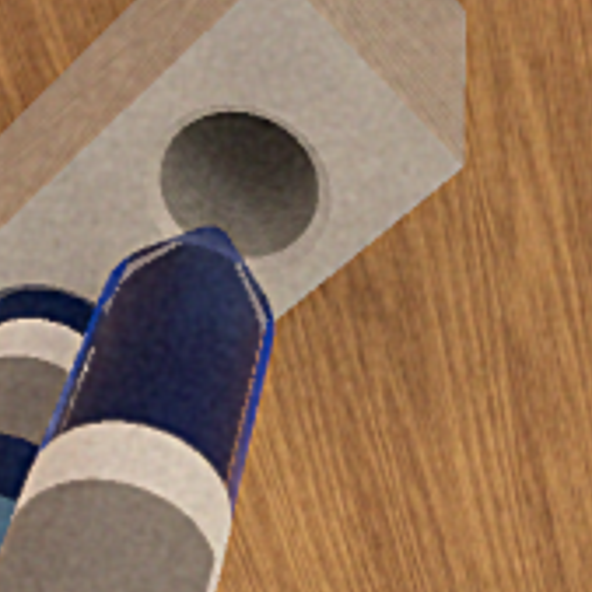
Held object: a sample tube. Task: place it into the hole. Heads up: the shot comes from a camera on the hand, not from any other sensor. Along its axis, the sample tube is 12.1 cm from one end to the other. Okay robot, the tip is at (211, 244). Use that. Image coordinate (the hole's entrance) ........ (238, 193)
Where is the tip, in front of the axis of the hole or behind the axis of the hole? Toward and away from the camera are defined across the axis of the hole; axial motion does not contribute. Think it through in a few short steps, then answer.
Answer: Tip at (211, 244), hole at (238, 193)
Gap along the axis ≈ 22.4 mm
Pushed straight in, it lands at (228, 167)
Its miss has a component of 22.3 px toward the viewer
Scale that way ≈ 6.08 px/mm
Offset = 22.3 / 6.08 = 3.7 mm
=> In front

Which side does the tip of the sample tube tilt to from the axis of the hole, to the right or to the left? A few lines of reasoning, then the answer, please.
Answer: Tip at (211, 244)
50 mm back along its center line: (145, 455)
If it were straight, that would be at (161, 459)
The difference has a component of 16.5 px to the left
At about 8.71 px/mm, that's 16.5 / 8.71 = 1.9 mm
Its tail end leans asin(1.9 / 50) = 2° that way, so its tip points to the right
=> Right

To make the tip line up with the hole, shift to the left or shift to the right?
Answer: Right

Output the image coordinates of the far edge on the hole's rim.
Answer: (222, 261)

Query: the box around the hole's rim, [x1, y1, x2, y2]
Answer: [158, 117, 317, 264]

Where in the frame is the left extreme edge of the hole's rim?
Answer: (158, 172)

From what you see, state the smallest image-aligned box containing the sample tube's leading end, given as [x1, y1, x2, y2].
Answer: [190, 225, 231, 262]

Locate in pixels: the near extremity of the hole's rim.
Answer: (254, 120)

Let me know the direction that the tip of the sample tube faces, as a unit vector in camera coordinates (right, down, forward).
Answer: [0.05, -0.68, 0.73]
